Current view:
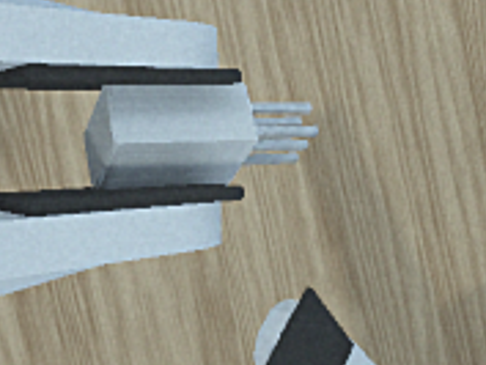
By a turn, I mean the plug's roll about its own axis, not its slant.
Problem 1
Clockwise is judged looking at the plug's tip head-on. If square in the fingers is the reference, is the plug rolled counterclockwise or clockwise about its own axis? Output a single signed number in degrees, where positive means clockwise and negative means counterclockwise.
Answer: +31
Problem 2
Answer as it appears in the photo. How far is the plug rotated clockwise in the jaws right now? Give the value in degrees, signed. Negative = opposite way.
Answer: -31
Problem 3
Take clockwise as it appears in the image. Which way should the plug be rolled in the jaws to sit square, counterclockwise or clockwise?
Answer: Clockwise
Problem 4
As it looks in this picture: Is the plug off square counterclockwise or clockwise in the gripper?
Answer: Counterclockwise
